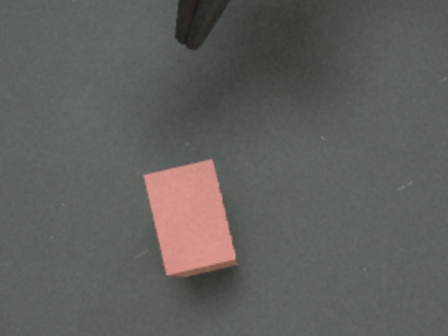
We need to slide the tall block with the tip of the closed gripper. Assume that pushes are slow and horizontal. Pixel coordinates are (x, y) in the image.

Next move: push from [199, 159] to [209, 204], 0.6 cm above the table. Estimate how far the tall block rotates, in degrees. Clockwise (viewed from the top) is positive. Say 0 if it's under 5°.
13

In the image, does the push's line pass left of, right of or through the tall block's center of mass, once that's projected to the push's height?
Right of it

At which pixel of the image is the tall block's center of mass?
[196, 225]

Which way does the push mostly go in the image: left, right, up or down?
down
